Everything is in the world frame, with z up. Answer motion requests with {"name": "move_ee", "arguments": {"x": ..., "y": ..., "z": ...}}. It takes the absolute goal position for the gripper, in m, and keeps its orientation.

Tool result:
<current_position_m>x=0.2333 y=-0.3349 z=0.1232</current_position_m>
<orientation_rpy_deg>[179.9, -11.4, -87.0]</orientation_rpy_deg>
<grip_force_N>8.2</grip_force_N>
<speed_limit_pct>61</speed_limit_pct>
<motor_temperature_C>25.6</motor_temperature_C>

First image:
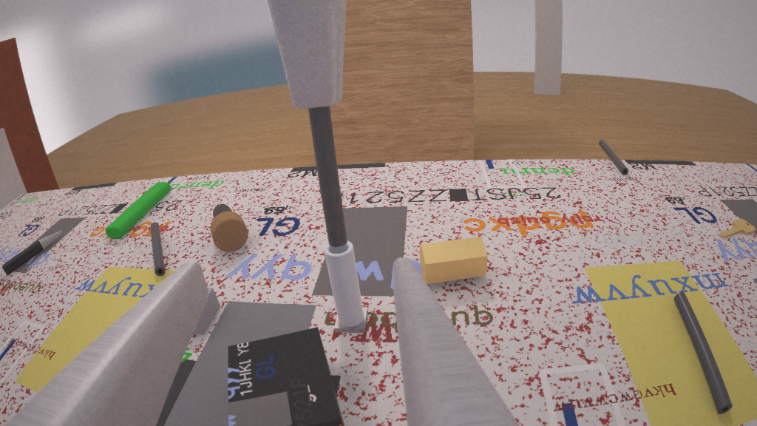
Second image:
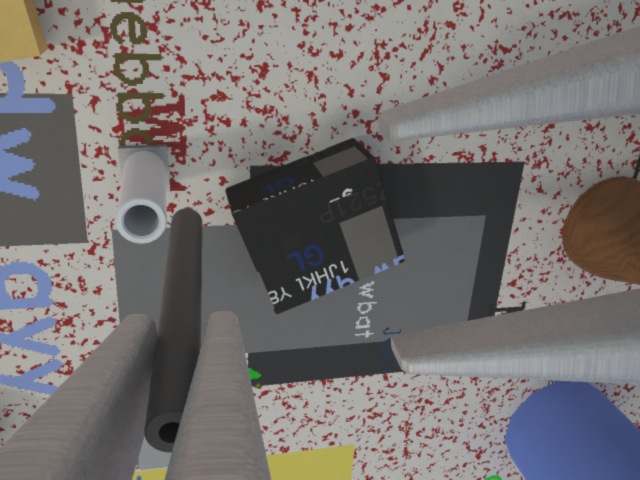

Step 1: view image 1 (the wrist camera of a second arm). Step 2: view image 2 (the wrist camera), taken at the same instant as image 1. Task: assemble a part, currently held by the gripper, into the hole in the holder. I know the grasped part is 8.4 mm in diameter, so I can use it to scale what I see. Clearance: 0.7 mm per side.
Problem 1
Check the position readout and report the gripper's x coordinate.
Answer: 0.2333 m
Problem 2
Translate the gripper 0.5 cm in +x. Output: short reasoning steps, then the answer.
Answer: Now at x=0.2333 y=-0.3349 z=0.1232
Move by x=0.0050 y=0.0000 z=0.0000
x: 0.2333 + 0.0050 = 0.2383
y: -0.3349 + 0.0000 = -0.3349
z: 0.1232 + 0.0000 = 0.1232
Final answer: {"name": "move_ee", "arguments": {"x": 0.2383, "y": -0.3349, "z": 0.1232}}
